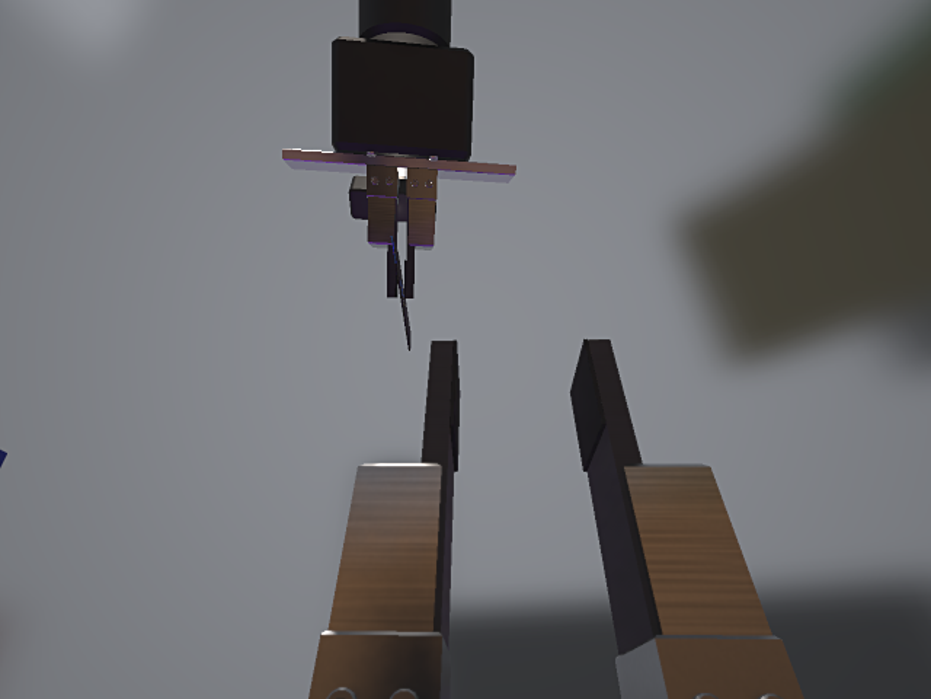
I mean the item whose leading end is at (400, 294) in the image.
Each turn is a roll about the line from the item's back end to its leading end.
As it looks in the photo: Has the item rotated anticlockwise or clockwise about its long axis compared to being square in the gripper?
Anticlockwise

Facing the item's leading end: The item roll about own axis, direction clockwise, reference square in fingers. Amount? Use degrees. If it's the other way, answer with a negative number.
-10

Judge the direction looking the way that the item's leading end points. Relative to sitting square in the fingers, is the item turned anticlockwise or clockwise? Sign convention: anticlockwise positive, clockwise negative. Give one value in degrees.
-10
